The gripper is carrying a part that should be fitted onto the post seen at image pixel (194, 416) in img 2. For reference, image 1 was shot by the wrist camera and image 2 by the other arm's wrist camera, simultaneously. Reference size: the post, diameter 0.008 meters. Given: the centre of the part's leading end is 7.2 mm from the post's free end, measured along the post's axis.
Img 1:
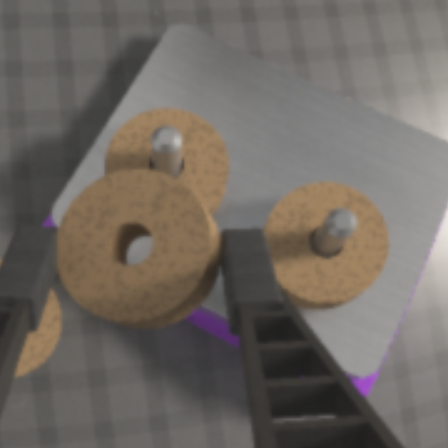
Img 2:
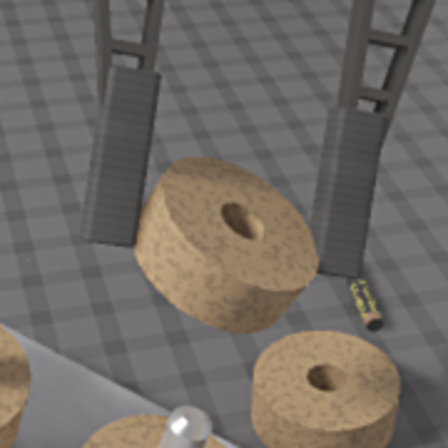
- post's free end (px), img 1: (166, 136)
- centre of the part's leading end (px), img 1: (147, 255)
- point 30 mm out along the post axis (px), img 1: (165, 88)
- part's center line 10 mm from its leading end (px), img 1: (134, 246)
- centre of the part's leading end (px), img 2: (209, 264)
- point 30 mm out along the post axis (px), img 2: (242, 303)
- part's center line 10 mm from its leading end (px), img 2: (234, 231)
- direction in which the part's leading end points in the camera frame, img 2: [-0.52, 0.66, 0.55]
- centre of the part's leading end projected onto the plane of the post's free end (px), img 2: (199, 289)
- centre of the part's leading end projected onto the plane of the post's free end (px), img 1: (148, 262)

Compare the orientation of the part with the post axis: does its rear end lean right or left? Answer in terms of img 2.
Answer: right

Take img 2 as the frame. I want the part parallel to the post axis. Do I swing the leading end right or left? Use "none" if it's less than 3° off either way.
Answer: right

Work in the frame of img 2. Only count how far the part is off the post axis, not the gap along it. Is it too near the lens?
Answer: No

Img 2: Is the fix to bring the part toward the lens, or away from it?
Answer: Toward the lens, 32.4 mm.

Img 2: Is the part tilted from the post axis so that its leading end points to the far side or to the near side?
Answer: near side

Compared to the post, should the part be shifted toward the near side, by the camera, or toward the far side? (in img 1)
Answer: Toward the far side, 32.8 mm.

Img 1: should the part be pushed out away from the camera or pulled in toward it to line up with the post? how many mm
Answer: pushed out away from the camera, 32.8 mm
